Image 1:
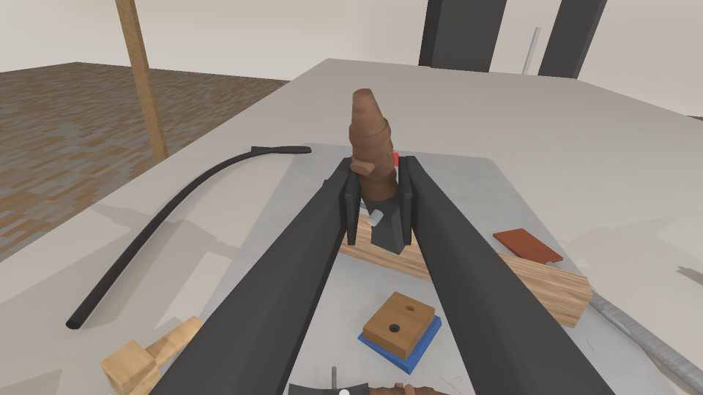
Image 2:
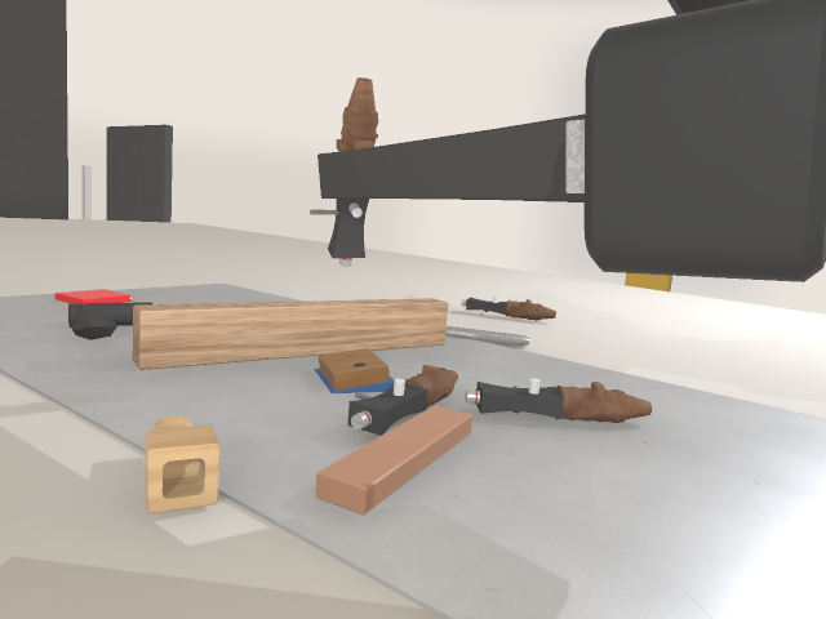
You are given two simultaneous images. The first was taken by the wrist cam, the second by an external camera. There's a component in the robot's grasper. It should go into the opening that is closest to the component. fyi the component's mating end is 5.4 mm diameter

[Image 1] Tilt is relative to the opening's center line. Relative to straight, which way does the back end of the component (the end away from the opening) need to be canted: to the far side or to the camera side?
Far side
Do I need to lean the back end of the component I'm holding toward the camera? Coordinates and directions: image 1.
No.
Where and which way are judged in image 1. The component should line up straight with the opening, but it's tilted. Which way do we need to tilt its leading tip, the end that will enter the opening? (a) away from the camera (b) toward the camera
b
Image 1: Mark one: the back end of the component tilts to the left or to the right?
left
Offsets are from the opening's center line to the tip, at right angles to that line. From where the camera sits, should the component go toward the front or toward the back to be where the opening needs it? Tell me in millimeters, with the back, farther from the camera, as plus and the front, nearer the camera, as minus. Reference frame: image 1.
-2.3 mm
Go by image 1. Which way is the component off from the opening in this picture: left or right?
left
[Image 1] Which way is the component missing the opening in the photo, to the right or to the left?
It's missing it to the left.
